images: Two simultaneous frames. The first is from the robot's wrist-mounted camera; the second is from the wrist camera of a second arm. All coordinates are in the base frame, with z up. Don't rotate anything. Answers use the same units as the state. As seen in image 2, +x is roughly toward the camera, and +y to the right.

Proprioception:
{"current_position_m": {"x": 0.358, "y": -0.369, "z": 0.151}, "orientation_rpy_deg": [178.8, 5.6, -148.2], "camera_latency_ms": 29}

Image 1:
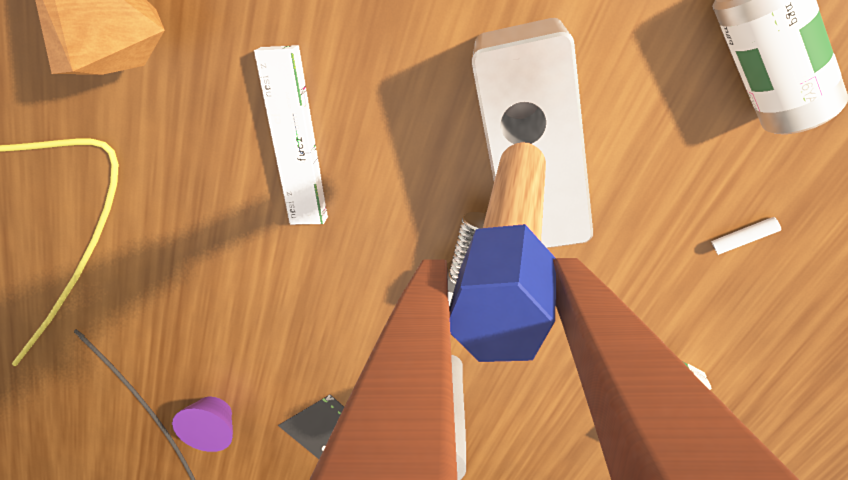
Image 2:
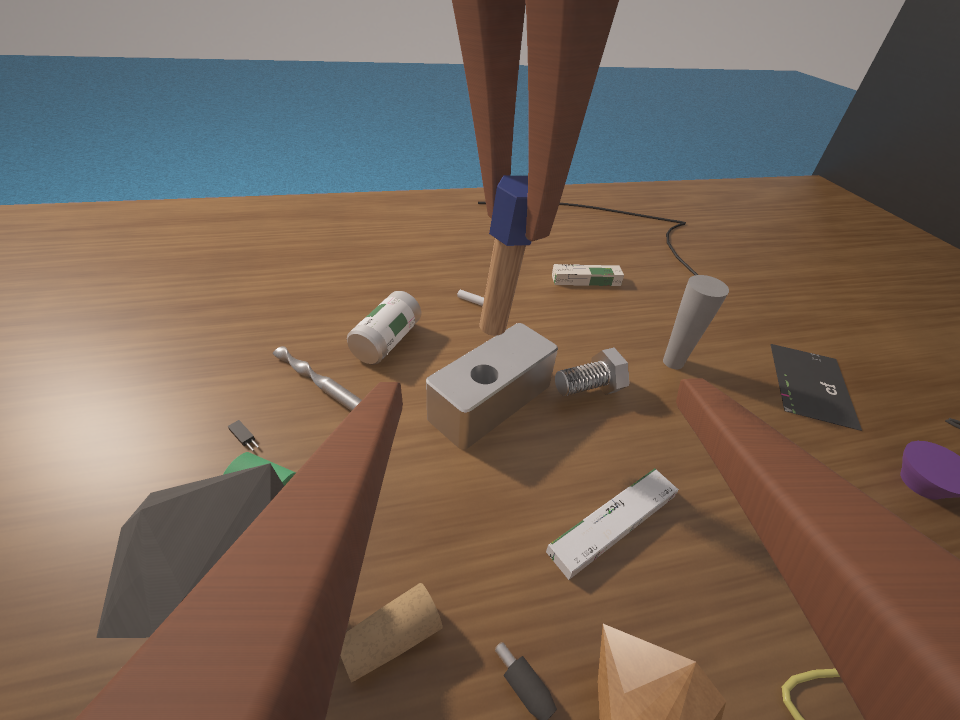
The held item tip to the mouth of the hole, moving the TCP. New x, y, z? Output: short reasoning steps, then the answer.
Now at {"x": 0.358, "y": -0.369, "z": 0.151}
Move by {"x": -0.001, "y": -0.002, "z": -0.041}
x: 0.358 - 0.001 = 0.357
y: -0.369 - 0.002 = -0.371
z: 0.151 - 0.041 = 0.110
Final answer: {"x": 0.357, "y": -0.371, "z": 0.110}
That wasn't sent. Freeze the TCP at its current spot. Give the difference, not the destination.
{"x": 0.000, "y": 0.000, "z": 0.000}
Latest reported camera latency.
29 ms
